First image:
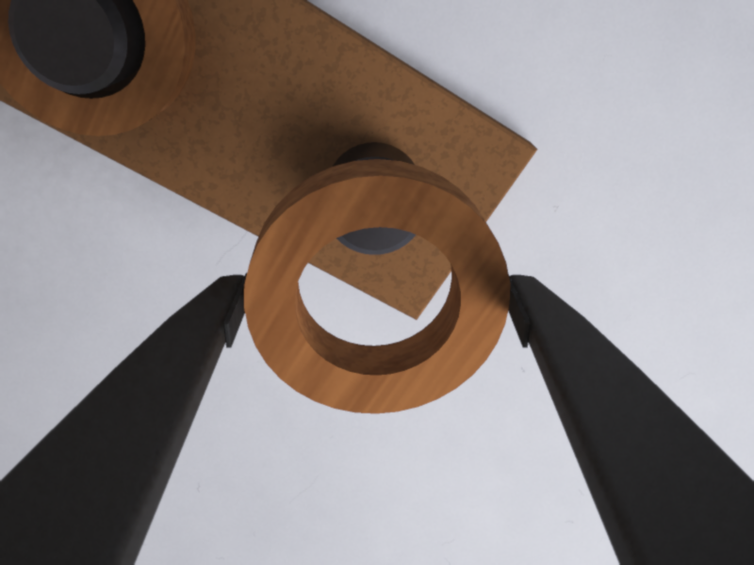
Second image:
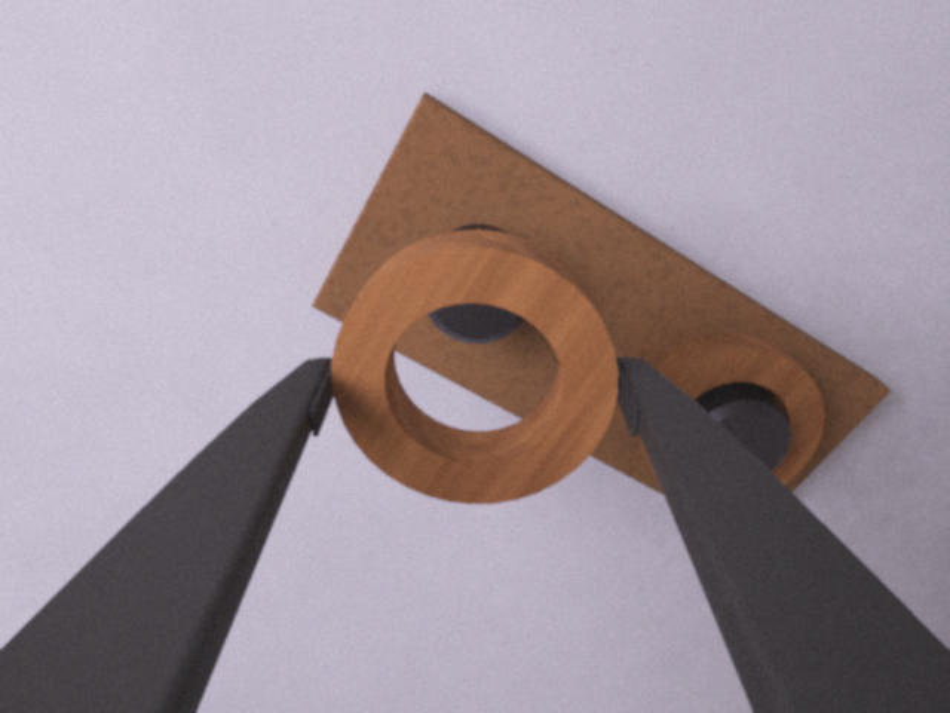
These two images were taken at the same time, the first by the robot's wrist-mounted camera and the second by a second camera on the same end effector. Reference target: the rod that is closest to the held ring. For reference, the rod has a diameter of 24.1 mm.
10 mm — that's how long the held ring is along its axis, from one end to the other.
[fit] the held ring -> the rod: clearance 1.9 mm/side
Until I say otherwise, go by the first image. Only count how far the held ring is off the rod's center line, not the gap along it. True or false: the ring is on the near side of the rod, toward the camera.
False
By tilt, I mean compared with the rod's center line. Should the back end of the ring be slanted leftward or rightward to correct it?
It should be slanted leftward.
